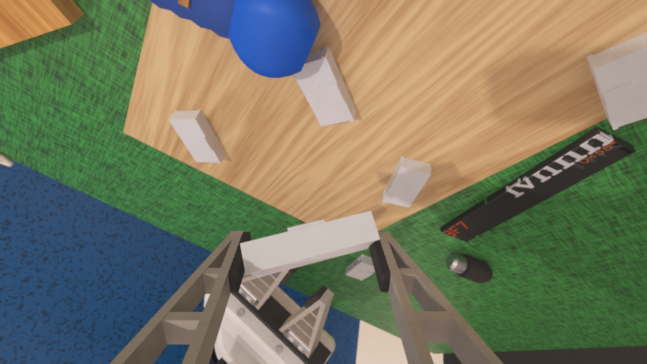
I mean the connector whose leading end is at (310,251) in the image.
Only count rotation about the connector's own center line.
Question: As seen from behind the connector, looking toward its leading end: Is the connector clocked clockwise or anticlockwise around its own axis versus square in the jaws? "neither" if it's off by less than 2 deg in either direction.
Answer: Anticlockwise
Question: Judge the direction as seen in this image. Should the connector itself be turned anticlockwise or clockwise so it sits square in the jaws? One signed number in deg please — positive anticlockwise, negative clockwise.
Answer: -15
